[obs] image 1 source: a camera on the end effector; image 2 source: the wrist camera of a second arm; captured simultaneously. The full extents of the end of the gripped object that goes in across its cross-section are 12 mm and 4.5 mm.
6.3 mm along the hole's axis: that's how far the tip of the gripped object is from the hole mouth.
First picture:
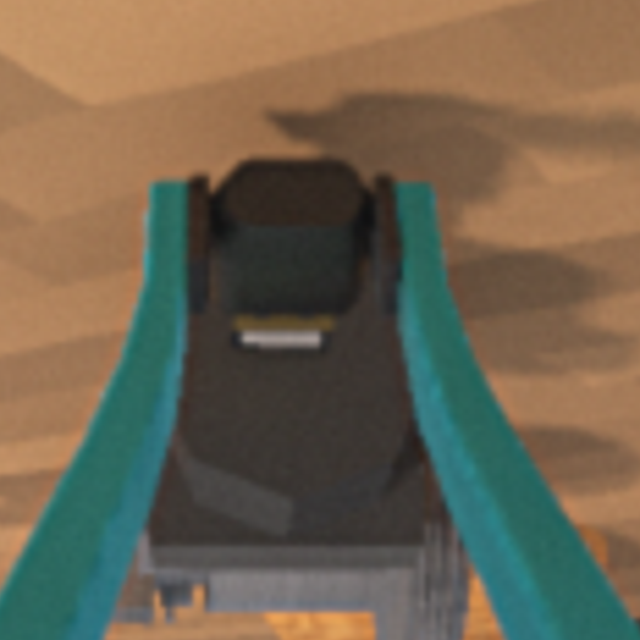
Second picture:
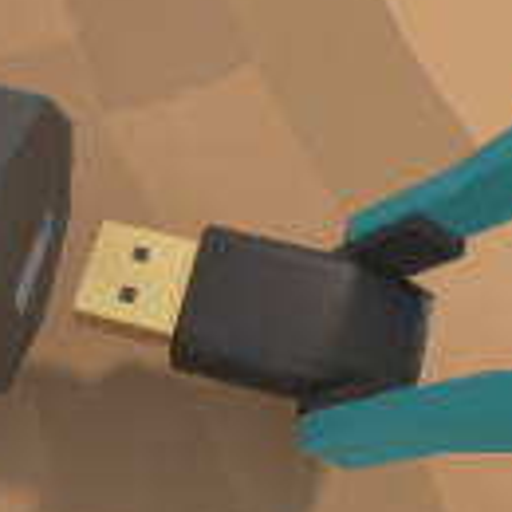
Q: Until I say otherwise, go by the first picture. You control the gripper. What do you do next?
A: It's lined up and straight, so guide it straight in.
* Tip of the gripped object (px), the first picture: (282, 313)
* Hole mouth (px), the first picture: (281, 329)
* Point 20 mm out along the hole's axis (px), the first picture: (286, 276)
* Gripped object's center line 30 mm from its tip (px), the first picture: (290, 224)
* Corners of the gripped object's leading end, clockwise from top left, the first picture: (233, 295), (331, 296), (332, 331), (233, 331)
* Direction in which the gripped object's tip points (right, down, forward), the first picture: [-0.07, 0.41, 0.91]
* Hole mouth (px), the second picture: (35, 258)
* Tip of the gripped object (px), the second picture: (87, 271)
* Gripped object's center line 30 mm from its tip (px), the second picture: (341, 332)
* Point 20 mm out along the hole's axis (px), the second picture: (202, 298)
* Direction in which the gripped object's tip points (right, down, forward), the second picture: [-0.97, -0.24, 0.08]
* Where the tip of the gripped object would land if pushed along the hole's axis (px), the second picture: (35, 258)
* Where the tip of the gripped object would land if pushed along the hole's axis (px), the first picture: (281, 329)
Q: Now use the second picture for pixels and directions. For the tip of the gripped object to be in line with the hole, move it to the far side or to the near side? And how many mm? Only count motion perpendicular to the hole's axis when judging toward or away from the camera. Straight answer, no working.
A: 0 mm
